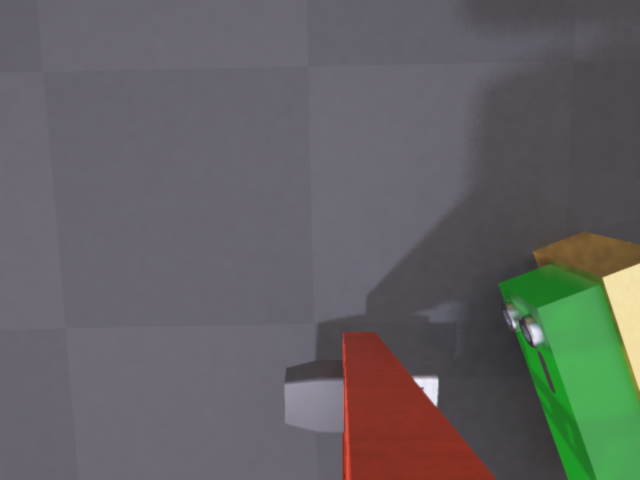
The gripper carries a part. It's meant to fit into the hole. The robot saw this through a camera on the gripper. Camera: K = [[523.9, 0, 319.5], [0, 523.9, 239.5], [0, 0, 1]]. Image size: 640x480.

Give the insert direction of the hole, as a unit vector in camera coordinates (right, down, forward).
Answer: [0.93, -0.36, -0.05]
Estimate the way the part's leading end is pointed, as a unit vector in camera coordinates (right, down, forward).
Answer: [1.00, 0.00, 0.01]
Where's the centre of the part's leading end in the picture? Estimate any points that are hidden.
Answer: x=436, y=395
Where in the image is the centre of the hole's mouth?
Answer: x=546, y=371
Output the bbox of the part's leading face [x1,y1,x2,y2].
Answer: [434, 374, 439, 415]
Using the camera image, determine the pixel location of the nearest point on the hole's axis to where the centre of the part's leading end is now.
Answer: x=442, y=410
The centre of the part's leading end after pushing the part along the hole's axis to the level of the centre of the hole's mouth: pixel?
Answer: x=539, y=356
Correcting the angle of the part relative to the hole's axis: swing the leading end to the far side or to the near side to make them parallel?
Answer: Near side
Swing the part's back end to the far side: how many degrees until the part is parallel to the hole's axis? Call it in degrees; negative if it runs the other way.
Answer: 10.6
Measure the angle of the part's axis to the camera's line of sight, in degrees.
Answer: 77.6
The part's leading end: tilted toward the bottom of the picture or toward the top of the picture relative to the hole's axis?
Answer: Down
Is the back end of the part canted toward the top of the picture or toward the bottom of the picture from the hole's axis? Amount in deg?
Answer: 18.9 degrees up
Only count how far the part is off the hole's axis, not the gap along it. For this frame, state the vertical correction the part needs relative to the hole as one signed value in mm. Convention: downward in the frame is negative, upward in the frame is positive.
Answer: -2.8 mm
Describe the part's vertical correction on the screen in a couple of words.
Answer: Move it down
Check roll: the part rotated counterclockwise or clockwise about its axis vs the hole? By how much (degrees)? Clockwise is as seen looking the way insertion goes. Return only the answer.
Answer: 8.3 degrees clockwise
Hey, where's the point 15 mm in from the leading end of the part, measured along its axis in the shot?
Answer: x=356, y=395
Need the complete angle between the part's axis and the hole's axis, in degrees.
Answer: 21.6
